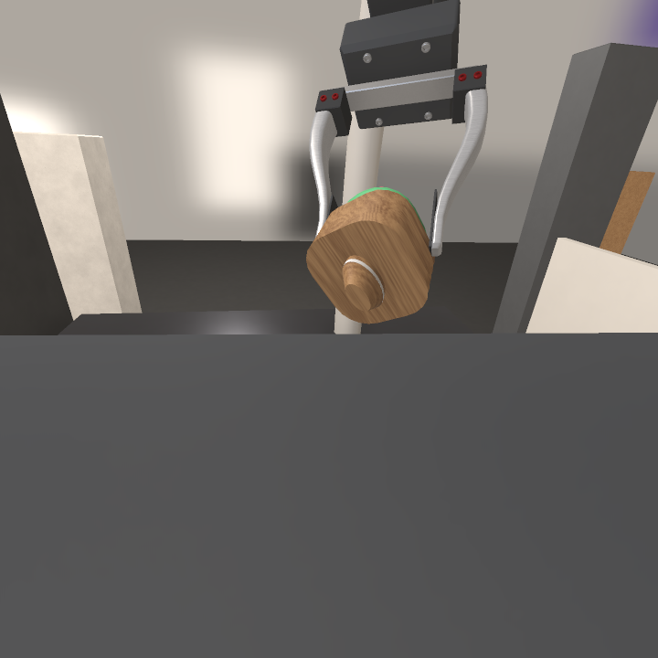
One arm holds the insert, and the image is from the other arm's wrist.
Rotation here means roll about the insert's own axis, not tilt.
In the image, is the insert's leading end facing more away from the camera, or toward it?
Toward
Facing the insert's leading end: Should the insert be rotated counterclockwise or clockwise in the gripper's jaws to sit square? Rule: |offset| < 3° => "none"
Clockwise
